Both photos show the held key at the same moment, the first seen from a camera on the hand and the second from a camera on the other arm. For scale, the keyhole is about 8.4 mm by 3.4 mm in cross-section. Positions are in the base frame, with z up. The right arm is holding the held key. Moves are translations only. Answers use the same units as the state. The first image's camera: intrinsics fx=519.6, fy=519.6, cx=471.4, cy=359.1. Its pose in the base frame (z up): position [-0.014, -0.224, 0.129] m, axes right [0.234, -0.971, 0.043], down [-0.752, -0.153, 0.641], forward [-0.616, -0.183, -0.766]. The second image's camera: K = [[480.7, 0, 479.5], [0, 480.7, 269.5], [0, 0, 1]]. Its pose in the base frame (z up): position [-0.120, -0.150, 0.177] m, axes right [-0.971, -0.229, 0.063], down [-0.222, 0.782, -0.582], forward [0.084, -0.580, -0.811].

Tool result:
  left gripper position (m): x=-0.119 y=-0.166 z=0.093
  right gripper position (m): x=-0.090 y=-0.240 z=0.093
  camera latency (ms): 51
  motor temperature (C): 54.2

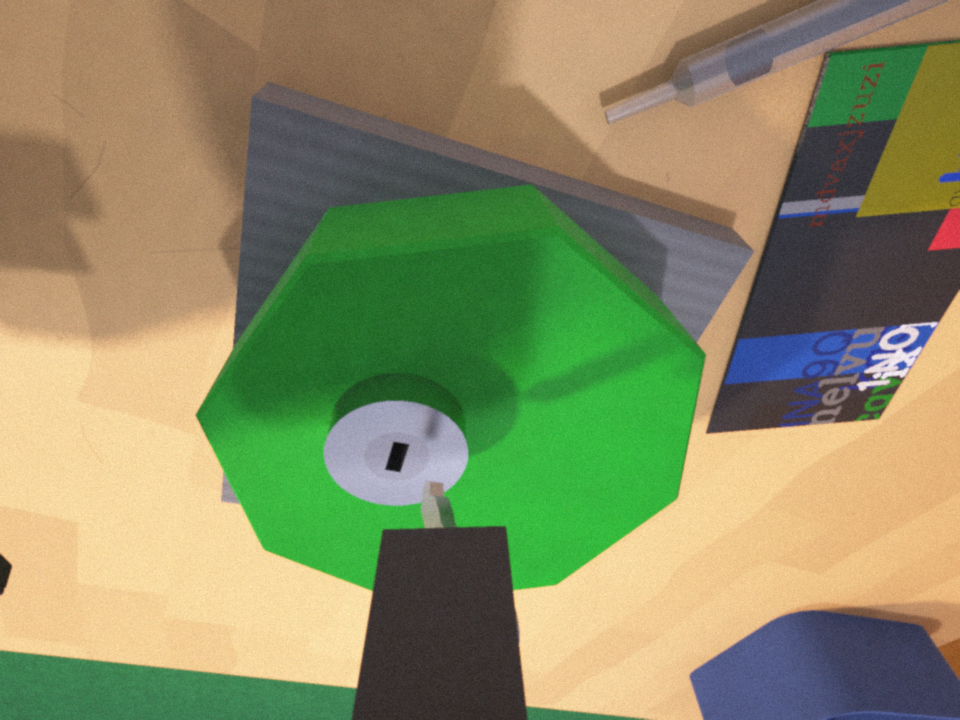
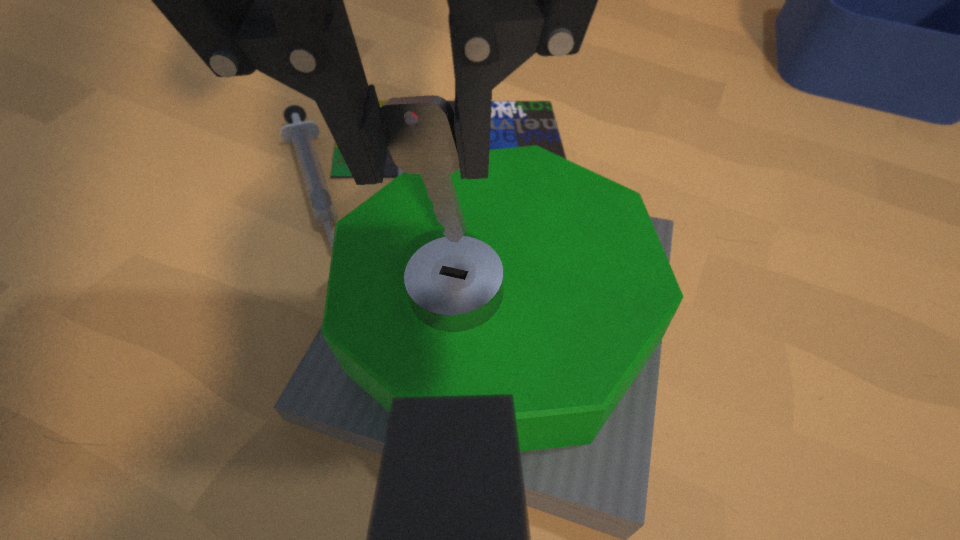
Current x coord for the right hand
-0.090 m

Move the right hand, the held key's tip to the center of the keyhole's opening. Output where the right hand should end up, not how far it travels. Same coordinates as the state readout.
x=-0.091 y=-0.233 z=0.086
